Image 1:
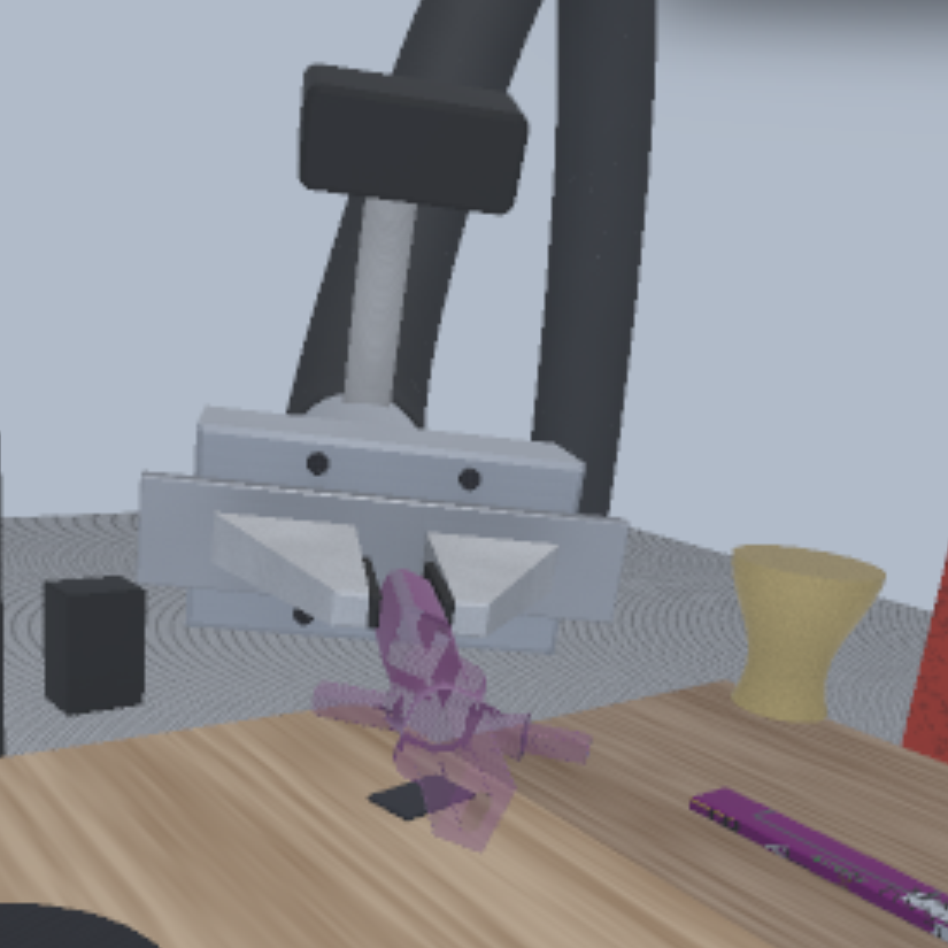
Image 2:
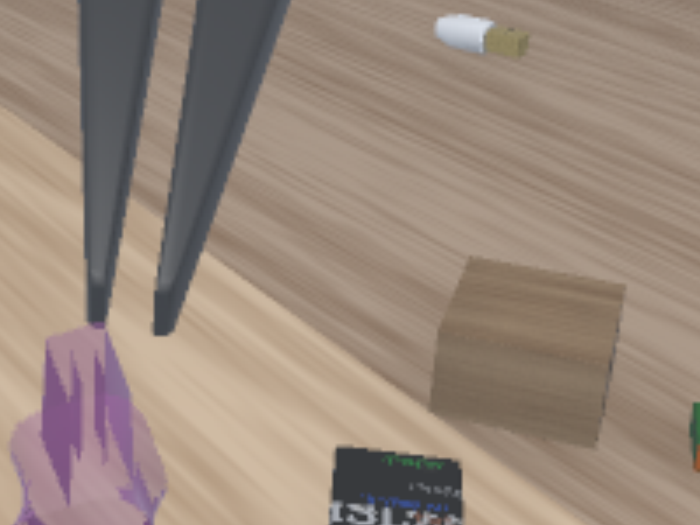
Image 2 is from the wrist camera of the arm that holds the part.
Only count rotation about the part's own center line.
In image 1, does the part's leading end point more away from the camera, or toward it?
Toward
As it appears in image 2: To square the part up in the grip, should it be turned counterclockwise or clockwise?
Clockwise
